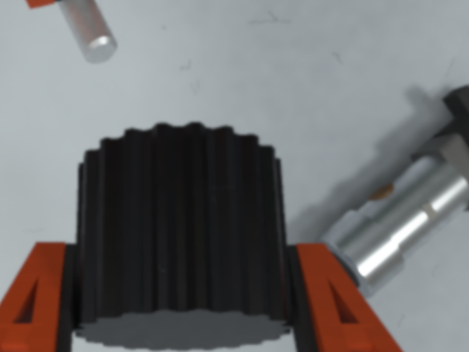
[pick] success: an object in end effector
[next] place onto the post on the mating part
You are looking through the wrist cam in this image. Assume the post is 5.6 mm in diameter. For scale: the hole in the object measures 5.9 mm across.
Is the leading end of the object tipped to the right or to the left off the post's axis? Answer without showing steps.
Right
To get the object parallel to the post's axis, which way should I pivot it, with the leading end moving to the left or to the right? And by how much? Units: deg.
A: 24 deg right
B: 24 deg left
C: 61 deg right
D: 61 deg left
B
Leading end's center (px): (179, 172)
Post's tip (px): (102, 53)
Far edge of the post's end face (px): (106, 61)
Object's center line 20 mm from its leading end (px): (181, 310)
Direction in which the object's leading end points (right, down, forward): [-0.01, -0.96, 0.29]
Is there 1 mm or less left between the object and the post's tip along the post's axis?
No
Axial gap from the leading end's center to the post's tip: 23.7 mm
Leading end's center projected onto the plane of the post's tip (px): (114, 46)
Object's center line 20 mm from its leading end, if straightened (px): (242, 296)
